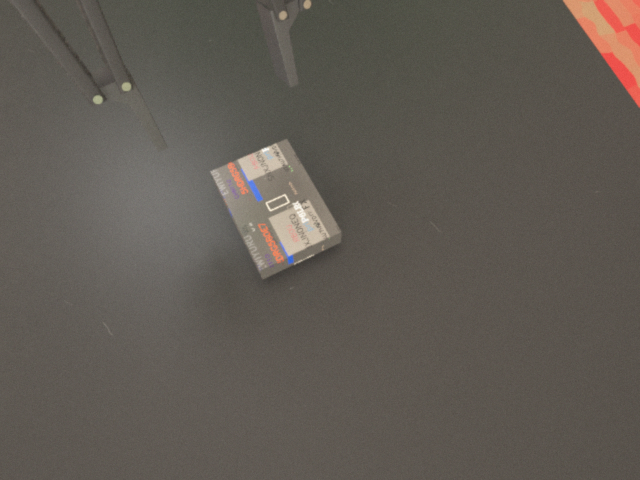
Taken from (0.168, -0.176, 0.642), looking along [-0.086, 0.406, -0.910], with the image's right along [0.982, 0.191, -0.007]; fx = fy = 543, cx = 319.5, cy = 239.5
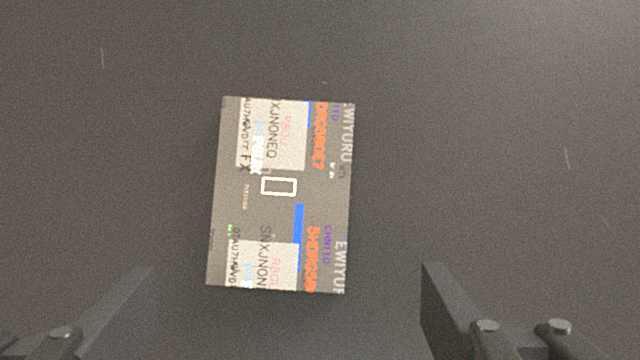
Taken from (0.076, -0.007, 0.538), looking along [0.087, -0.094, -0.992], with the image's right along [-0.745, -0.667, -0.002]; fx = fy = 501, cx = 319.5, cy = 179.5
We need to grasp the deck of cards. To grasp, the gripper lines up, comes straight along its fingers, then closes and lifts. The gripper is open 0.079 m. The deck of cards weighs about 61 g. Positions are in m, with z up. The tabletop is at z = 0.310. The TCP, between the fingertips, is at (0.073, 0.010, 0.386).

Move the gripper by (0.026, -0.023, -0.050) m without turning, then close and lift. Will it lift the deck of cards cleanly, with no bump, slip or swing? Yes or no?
No

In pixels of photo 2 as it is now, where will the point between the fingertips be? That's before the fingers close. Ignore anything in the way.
(286, 197)

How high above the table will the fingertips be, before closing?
0.026 m
